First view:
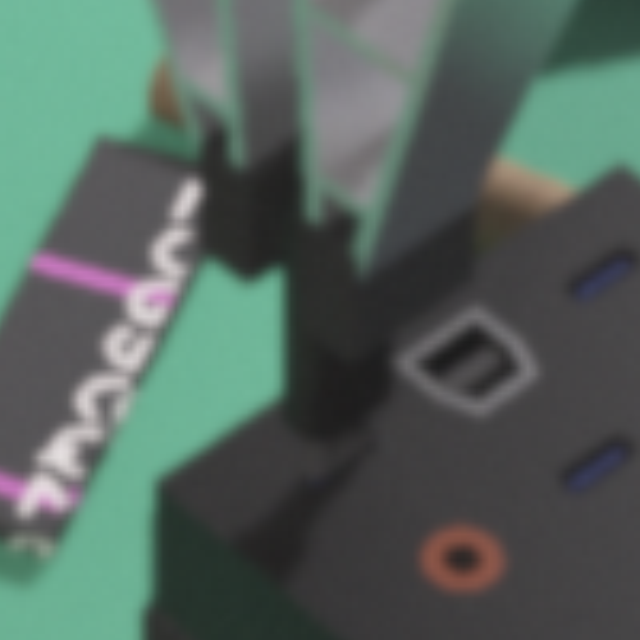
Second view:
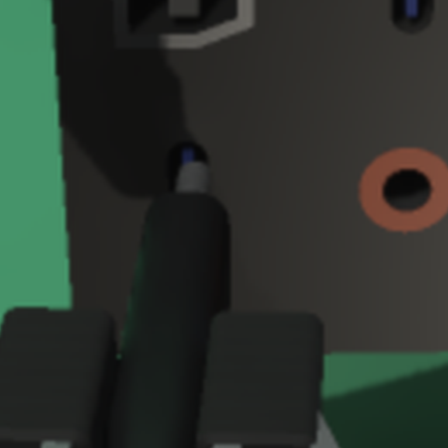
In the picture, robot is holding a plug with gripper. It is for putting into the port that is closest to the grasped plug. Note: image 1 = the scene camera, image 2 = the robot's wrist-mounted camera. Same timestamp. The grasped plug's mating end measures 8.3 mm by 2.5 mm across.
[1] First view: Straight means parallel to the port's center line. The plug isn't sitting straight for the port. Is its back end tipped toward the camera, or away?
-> Away
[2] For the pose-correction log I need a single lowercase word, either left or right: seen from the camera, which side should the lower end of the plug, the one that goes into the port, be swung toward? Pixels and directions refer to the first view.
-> left
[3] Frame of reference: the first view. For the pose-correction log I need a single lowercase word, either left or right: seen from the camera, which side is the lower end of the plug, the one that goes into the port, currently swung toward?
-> right
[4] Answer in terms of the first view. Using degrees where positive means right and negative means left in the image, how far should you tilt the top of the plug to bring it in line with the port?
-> 3°
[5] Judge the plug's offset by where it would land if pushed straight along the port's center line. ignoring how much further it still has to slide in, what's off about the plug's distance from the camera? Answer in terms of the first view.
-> it's too close
